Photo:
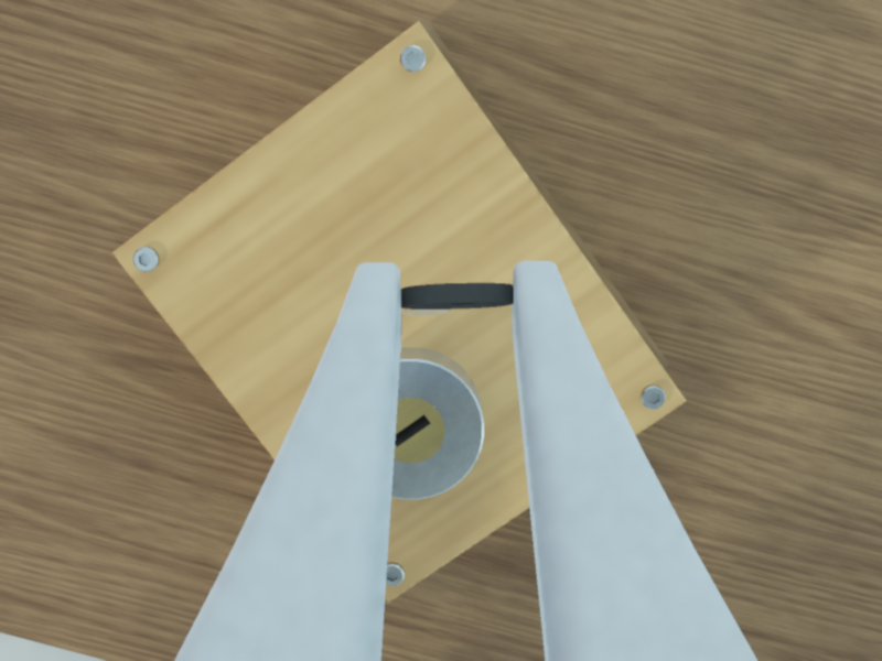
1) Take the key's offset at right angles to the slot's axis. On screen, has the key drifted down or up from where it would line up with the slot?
Up

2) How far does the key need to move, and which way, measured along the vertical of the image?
27.1 mm toward the bottom

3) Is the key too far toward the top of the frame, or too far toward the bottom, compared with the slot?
Too far toward the top

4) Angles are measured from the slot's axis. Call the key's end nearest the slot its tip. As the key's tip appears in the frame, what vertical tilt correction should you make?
Tip tilted up

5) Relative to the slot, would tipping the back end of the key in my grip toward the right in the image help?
No

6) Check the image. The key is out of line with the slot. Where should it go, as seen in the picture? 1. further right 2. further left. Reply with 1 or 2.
2

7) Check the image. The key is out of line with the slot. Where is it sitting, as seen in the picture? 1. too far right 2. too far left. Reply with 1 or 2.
1

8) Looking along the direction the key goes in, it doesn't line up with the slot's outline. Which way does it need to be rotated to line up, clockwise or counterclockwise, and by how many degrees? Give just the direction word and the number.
counterclockwise 35

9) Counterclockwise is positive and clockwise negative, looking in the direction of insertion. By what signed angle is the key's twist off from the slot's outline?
-35°

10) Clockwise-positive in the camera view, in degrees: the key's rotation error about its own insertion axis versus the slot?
35°
